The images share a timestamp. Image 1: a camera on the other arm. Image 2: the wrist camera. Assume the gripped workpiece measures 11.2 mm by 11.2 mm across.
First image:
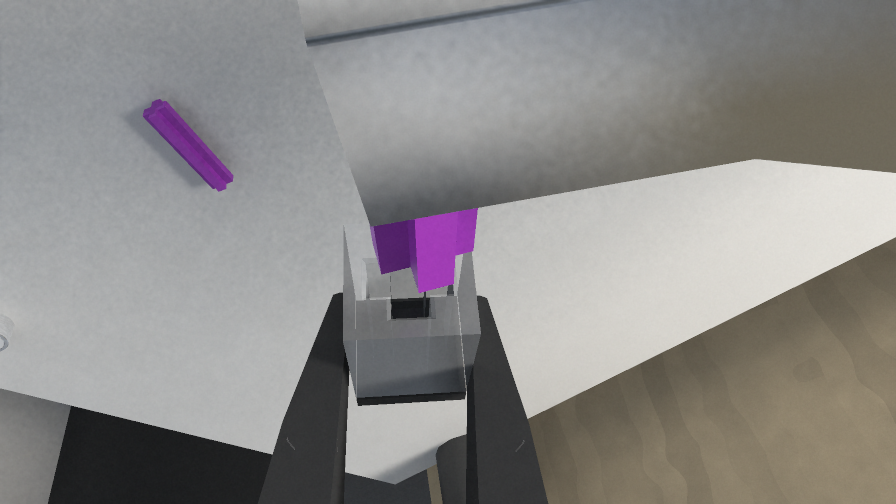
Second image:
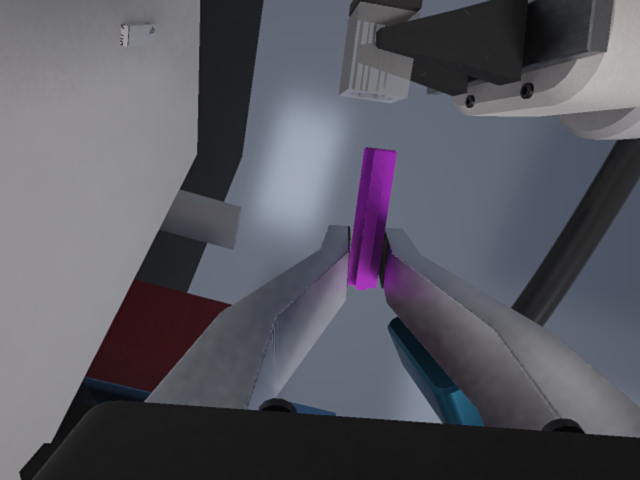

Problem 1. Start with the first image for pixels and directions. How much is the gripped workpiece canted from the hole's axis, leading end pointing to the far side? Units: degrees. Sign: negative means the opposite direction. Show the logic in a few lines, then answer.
If it were straight, the gripped workpiece would be seen about 31° from end-on
It's seen about 30° from end-on
Its back end leans 31 - 30 = 1° to the near side, so its leading end points to the far side
So: 1
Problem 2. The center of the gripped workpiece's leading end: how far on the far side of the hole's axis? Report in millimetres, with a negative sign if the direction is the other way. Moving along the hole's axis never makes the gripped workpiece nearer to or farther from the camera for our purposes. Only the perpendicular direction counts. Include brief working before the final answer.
The first image: leading end at [423, 250], hole at [409, 276]
The second image: leading end at [380, 148], hole at [371, 96]
Let g be the gap along the axis, d the offset away from the first image's camera, and s the offset to the right in the first image
s ≈ 1.8 mm
In the first image it looks 3.1 mm out along the axis: 0.48 g + 0.88 d - 0.02 s = 3.1
In the second image it looks 16.4 mm out along the axis: 0.99 g - 0.04 d - 0.13 s = 16.4
Solving: g = 16.6 mm, d = -5.5 mm
So: -5.5
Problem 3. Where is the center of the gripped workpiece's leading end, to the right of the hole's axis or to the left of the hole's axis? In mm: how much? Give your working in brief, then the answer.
Leading end at [423, 250], hole at [409, 276]
Gap along the axis ≈ 16.6 mm
Pushed straight in, it lands at [420, 310]
Its miss has a component of 12.2 px right
Scale that way ≈ 6.95 px/mm
Offset = 12.2 / 6.95 = 1.8 mm
So: right, 1.8 mm
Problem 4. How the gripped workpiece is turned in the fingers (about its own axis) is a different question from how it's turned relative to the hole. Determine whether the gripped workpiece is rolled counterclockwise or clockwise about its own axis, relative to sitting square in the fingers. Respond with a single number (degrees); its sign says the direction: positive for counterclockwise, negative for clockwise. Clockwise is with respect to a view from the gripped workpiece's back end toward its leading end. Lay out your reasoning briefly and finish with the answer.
Across its leading end, its midline runs from [383, 260] to [462, 240]
Square in the fingers, that would run from [382, 259] to [462, 242]
So it's rolled about 3° counterclockwise
So: 3
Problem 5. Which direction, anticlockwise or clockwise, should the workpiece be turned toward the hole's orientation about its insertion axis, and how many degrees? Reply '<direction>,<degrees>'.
clockwise,12
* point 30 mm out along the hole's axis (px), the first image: [409, 140]
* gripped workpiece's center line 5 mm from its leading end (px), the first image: [422, 228]
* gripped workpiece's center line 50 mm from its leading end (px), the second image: [360, 285]
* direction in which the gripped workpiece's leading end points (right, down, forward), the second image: [0.11, -0.96, -0.24]
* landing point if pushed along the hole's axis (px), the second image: [388, 98]
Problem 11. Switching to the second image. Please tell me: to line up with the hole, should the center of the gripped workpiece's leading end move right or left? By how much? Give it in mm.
left, 5.8 mm
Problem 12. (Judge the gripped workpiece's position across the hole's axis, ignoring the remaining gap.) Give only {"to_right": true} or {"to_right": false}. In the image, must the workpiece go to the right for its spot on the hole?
{"to_right": false}
